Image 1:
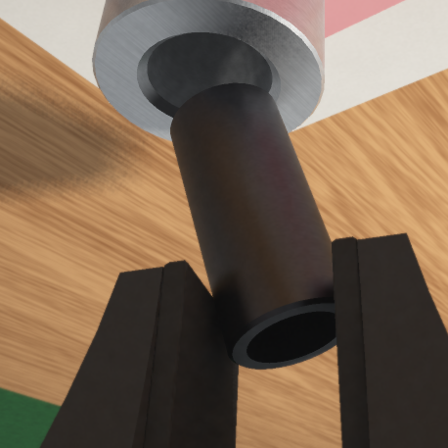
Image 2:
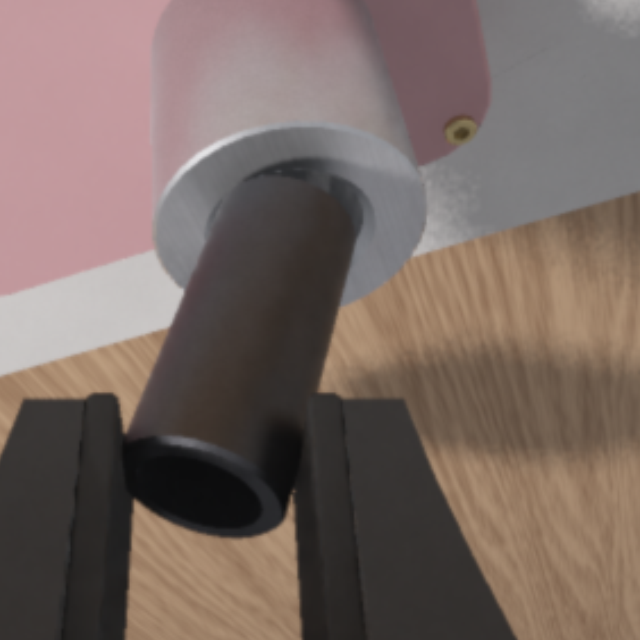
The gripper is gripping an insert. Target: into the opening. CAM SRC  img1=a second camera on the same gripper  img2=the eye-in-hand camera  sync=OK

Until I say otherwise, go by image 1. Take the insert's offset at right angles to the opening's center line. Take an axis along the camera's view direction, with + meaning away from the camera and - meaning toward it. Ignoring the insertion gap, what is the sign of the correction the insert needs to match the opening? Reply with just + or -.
-
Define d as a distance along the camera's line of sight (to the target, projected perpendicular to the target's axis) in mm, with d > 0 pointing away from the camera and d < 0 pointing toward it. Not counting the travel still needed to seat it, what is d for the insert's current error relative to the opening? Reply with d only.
3
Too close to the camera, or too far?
Too far.
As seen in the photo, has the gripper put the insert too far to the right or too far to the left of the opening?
It has put it too far to the right.
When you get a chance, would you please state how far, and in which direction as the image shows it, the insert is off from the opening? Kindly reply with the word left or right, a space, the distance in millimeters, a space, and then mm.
right 3 mm
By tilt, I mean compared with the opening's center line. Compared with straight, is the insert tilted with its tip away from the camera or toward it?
It's tilted with its tip away from the camera.
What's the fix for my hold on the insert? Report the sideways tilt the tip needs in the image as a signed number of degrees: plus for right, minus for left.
18°
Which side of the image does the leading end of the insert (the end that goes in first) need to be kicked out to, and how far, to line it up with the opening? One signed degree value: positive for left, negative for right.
-18°
